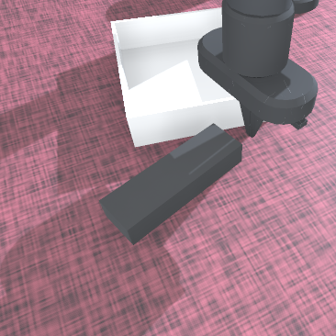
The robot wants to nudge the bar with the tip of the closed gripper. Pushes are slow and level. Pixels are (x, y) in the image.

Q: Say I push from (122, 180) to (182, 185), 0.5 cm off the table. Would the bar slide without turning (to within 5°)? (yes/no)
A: no
